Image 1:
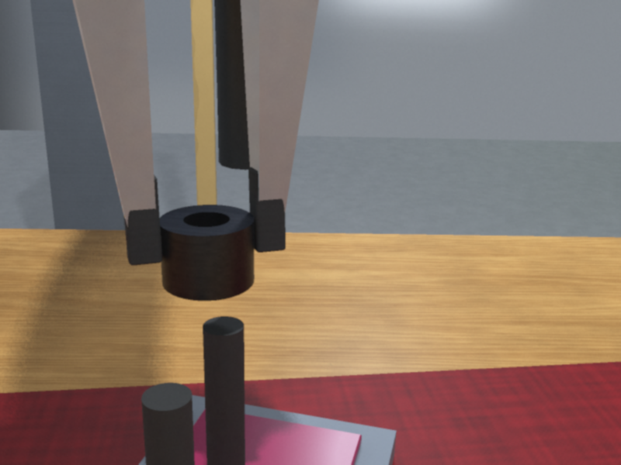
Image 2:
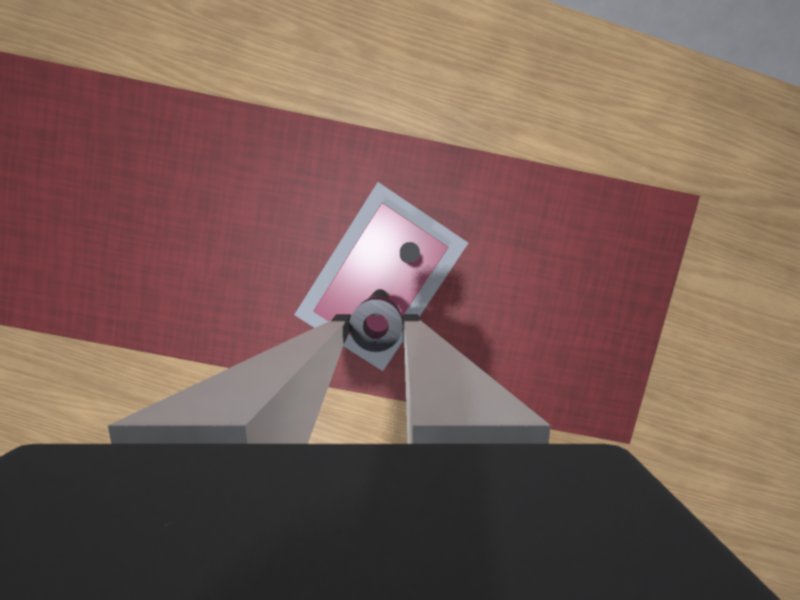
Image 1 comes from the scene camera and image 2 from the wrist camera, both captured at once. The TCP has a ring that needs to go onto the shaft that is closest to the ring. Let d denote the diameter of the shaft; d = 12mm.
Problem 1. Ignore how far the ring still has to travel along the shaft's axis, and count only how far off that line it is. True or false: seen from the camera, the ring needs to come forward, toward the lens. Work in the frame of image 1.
True
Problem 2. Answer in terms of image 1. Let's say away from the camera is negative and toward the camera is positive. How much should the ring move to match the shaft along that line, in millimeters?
+5.7 mm
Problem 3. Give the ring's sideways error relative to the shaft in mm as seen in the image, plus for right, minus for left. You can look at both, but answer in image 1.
-4.0 mm
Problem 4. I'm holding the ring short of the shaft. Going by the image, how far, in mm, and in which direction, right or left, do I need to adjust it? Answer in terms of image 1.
4.0 mm, right
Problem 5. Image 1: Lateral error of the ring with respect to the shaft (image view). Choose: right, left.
Left
